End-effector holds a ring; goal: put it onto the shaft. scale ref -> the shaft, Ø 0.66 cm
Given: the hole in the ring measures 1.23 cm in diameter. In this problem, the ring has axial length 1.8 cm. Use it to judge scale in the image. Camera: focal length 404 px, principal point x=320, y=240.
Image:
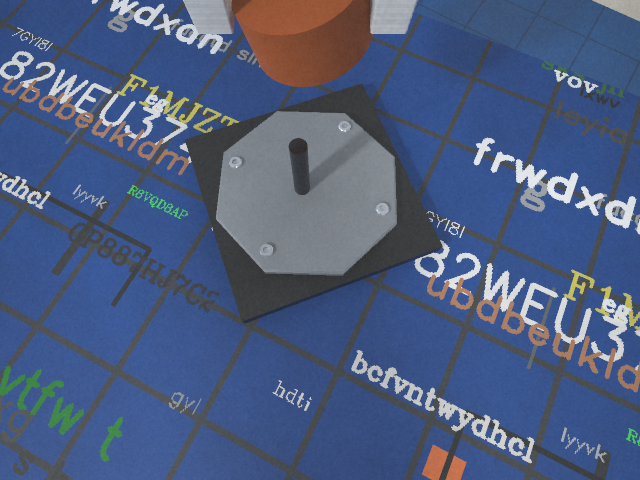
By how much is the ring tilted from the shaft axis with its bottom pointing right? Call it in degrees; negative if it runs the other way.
+12
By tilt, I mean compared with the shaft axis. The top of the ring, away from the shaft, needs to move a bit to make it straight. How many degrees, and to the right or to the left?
12° to the right
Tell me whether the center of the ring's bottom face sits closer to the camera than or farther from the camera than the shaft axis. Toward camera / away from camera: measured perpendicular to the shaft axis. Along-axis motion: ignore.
Farther
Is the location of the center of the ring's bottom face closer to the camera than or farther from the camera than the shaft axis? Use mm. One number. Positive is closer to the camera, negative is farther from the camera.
-10.9
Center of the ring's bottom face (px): x=312, y=36
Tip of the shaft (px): x=298, y=146
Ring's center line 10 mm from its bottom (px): x=303, y=5
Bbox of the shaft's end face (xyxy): [288, 138, 307, 154]
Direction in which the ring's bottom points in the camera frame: [0.21, 0.30, 0.93]
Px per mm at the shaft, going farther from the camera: 2.5
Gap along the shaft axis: 36.7 mm
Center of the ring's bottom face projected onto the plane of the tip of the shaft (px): x=314, y=118
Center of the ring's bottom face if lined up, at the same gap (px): x=290, y=71
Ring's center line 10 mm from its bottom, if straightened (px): x=312, y=4
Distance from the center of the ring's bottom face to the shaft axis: 12.6 mm
